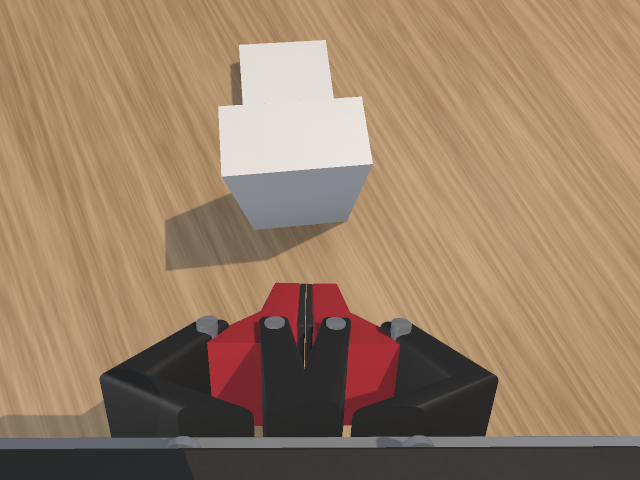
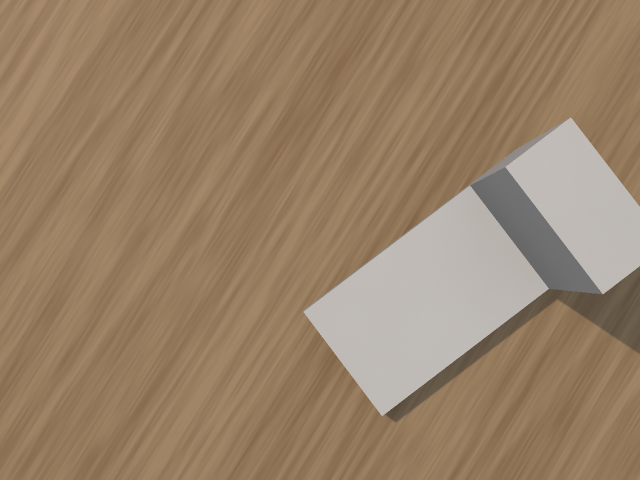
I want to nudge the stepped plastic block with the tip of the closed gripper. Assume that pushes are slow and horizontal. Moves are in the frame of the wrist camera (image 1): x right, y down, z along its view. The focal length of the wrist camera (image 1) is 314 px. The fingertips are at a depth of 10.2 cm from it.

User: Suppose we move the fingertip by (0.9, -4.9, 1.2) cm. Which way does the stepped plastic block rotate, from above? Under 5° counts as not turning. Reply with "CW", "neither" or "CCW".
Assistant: CCW
